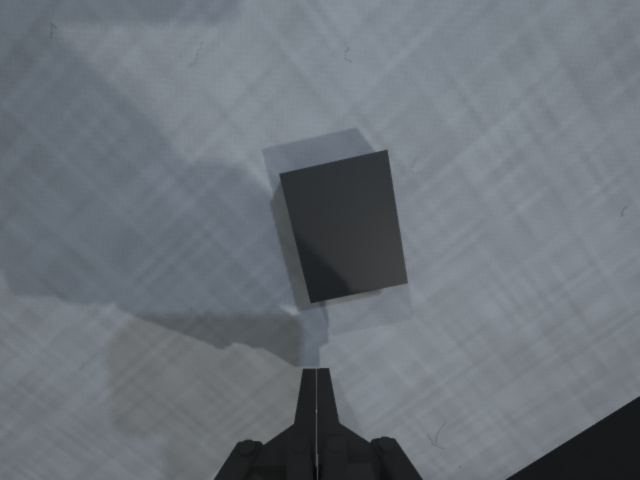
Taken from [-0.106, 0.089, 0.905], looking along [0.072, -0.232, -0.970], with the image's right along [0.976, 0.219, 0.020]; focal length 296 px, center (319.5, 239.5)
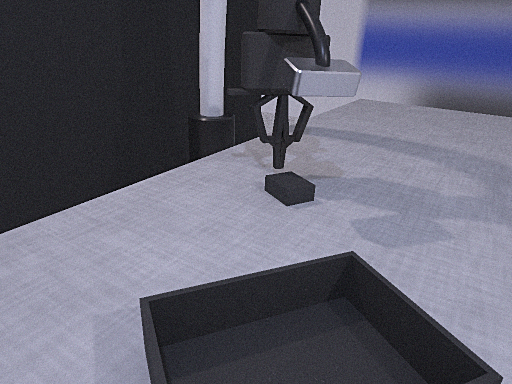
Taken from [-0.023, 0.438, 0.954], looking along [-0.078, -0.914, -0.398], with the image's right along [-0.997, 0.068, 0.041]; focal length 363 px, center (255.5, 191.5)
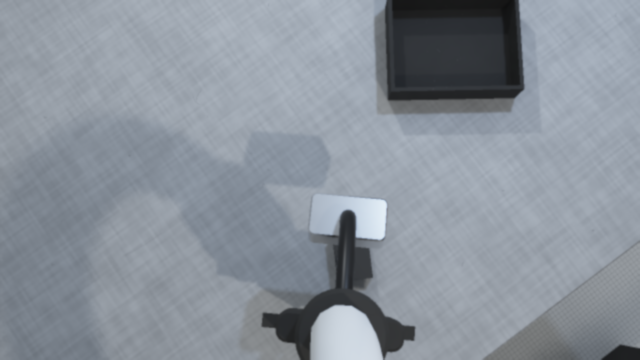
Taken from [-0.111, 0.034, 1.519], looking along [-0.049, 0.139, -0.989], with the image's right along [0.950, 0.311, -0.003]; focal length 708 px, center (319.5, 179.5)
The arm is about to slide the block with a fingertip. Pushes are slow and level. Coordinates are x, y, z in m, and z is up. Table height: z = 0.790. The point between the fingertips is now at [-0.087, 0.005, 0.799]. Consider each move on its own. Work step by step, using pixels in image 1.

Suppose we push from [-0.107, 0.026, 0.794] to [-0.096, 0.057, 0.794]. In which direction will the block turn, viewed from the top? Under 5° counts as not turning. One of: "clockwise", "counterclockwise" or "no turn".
Center of mass: [344, 225]
Path: [279, 320] to [321, 256]
The line of the push goes through the center of mass.
The fingertip meets that side 46° from head-on, so it slides along it, and the force ends up right of the center of mass.
That turns it counterclockwise.
Answer: counterclockwise

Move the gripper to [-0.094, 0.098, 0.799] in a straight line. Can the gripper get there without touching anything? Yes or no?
Path of the gripper's tip: [316, 378] to [354, 149]
Height above the table: 0.009 m to 0.009 m
After 0.036 m, a finger hits the block at [314, 300].
Answer: No

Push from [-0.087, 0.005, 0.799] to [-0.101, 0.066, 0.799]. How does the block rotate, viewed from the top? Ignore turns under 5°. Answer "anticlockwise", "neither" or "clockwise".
Center of mass: [344, 225]
Path: [316, 378] to [314, 233]
Looking along the push, its line passes 0.011 m left of the center of mass.
Pushing on the left turns it clockwise.
Answer: clockwise

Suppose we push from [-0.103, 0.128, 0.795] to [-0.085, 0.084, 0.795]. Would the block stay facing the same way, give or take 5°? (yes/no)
Center of mass: [344, 225]
Path: [347, 50] to [367, 194]
Looking along the push, its line passes 0.011 m left of the center of mass.
Pushing on the left turns it clockwise.
Answer: no

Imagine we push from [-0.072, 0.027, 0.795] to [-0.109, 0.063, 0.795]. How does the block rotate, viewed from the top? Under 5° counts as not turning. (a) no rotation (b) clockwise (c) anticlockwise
Center of mass: [344, 225]
Path: [361, 333] to [291, 233]
Looking along the push, its line passes 0.019 m left of the center of mass.
Pushing on the left turns it clockwise.
Answer: b
